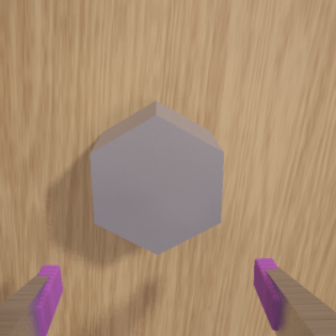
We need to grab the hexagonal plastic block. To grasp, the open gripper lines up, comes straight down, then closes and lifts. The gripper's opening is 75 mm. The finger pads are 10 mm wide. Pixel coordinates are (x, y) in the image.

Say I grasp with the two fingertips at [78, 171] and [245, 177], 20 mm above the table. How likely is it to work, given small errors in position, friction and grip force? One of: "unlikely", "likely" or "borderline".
likely
